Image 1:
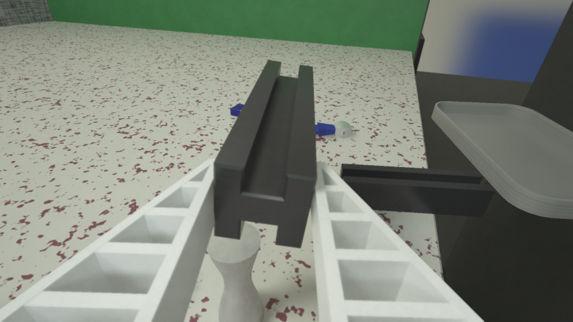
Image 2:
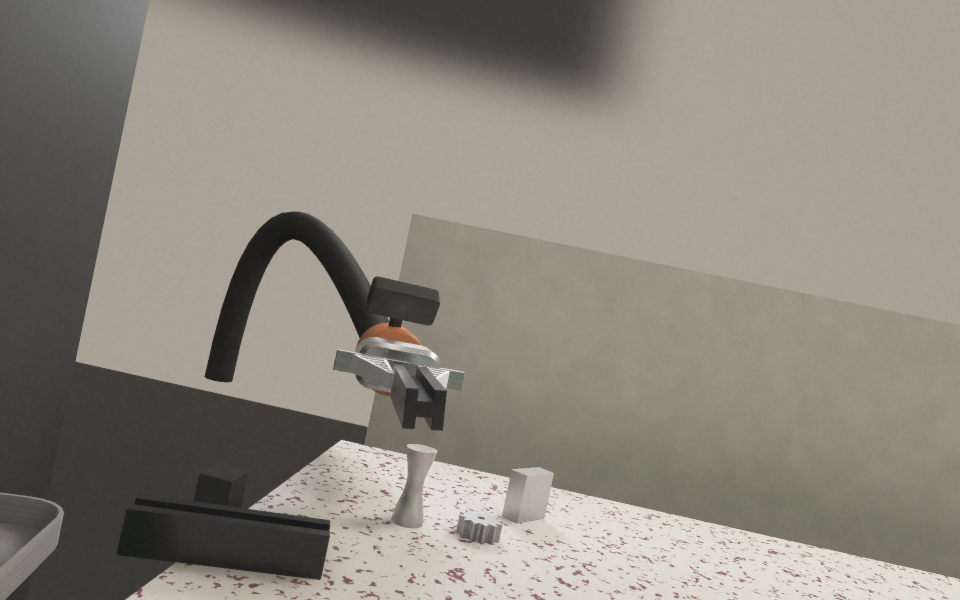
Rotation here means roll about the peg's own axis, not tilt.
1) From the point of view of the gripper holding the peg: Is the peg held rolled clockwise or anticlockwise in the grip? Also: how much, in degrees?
Clockwise, 6°
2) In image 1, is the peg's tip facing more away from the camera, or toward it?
Away
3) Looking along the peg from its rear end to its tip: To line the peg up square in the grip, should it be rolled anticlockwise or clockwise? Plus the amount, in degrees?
Anticlockwise, 6°
